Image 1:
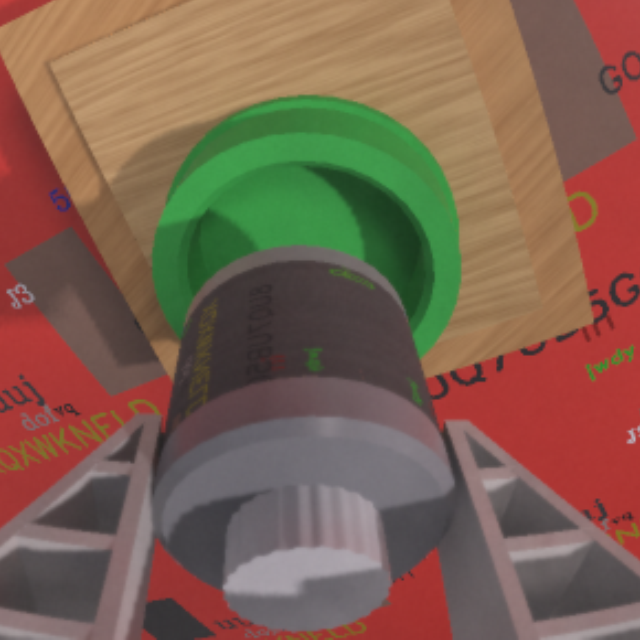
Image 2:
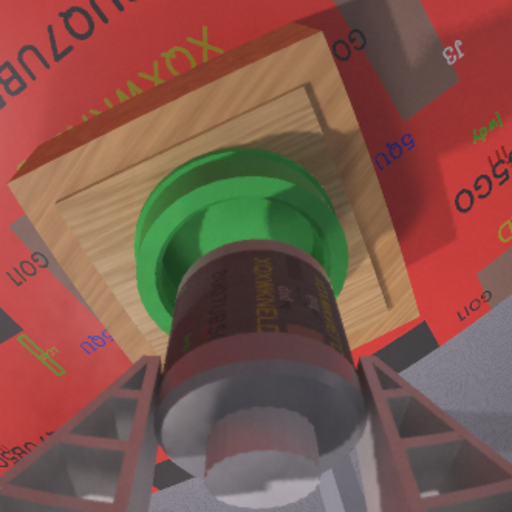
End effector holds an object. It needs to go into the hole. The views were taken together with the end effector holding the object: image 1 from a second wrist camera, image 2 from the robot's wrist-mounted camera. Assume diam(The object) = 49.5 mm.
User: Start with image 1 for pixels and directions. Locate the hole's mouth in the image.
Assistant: (304, 281)

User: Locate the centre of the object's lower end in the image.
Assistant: (295, 337)

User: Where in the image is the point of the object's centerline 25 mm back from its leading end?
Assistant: (299, 412)

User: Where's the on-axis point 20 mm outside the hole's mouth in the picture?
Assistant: (298, 327)

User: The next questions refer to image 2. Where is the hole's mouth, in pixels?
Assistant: (244, 276)

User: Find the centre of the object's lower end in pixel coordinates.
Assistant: (254, 303)

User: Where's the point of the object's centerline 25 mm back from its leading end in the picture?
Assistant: (257, 355)

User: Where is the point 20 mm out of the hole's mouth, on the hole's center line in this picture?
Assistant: (253, 310)

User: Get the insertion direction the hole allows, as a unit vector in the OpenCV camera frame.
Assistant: [-0.07, -0.30, 0.95]

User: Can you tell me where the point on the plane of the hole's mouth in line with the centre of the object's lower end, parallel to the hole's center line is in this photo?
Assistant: (246, 269)

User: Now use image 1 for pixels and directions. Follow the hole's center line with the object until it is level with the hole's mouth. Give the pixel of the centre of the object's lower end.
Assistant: (301, 290)

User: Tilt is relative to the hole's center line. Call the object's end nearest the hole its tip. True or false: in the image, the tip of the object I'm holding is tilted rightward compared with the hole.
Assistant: False

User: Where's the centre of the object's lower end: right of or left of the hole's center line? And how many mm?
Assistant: 0.3 mm left

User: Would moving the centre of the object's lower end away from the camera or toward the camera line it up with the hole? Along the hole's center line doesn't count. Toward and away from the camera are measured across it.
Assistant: toward

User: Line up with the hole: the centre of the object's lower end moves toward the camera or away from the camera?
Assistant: toward
